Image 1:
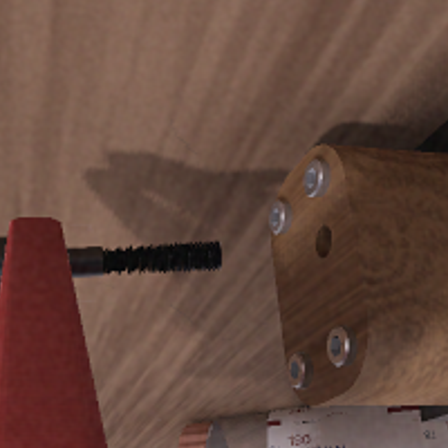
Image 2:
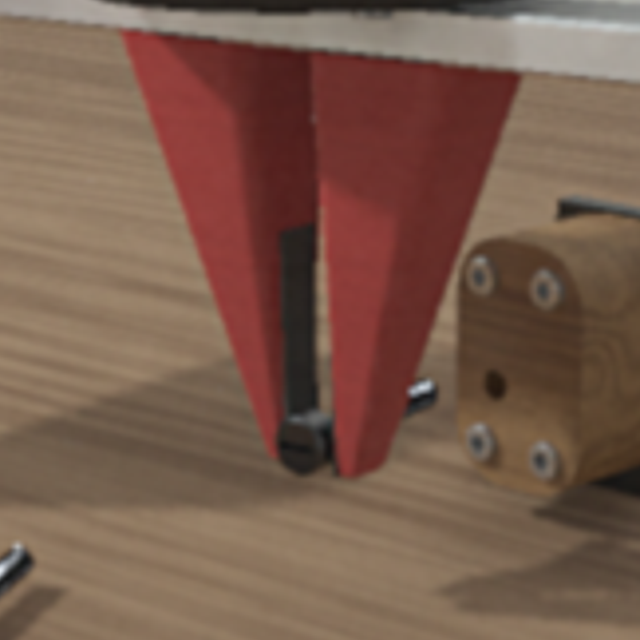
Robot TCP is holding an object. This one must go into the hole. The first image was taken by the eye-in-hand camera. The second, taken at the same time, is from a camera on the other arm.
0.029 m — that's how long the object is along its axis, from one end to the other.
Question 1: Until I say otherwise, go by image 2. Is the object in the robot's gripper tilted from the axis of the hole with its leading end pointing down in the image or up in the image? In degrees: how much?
4° up

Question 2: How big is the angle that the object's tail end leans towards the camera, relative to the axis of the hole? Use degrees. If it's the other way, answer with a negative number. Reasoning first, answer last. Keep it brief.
Leading end at (427, 392)
20 mm back along its center line: (340, 429)
If it were straight, that would be at (316, 424)
The difference has a component of 19.8 px towards the camera
At about 5.25 px/mm, that's 19.8 / 5.25 = 3.8 mm
Its tail end leans asin(3.8 / 20) = 11° that way, so its leading end points away from the camera
Answer: 11

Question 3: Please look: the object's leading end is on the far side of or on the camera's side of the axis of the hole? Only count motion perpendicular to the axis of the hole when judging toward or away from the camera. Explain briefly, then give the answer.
Image 2: leading end at (427, 392), hole at (495, 385)
Image 1: leading end at (219, 255), hole at (323, 241)
Let g be the gap along the axis, d the offset away from image 2's camera, and s the offset downward in image 2
s ≈ -1.5 mm
In image 2 it looks 8.9 mm out along the axis: 0.71 g + 0.71 d = 8.9
In image 1 it looks 12.8 mm out along the axis: 0.88 g - 0.31 d + 0.35 s = 12.8
Solving: g = 14.5 mm, d = -1.9 mm
Answer: Camera's side
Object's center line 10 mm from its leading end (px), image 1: (141, 259)
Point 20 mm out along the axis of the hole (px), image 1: (179, 234)
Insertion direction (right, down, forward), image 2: [0.70, -0.19, 0.68]
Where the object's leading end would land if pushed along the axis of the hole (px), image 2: (501, 371)
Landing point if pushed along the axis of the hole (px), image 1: (321, 259)

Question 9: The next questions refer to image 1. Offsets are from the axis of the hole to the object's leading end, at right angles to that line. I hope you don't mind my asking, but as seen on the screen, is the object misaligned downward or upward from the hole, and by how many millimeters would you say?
Downward, 2.4 mm

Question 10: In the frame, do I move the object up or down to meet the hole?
up
